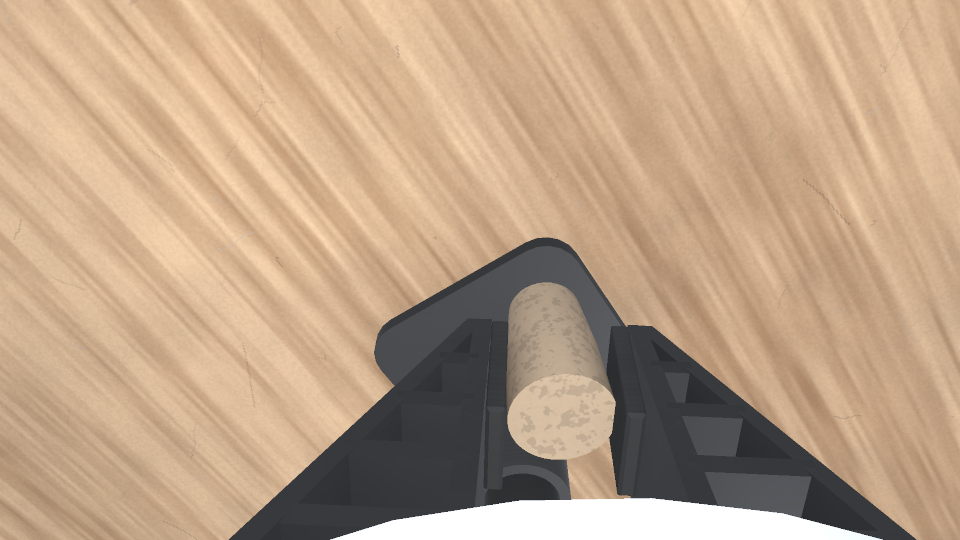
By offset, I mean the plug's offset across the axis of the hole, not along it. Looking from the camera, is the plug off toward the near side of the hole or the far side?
Near side
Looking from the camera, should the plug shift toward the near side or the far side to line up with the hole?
Far side
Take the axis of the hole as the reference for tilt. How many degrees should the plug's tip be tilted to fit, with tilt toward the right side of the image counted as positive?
2.2°
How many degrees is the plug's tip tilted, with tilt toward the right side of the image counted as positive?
-2.2°
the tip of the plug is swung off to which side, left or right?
left
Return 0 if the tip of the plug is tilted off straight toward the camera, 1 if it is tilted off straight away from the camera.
0
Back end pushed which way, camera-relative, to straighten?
Toward the camera.
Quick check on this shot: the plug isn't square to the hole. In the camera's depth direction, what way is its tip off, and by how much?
Toward the camera, 2.0°
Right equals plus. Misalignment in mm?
6.3 mm
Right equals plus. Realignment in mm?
-6.3 mm
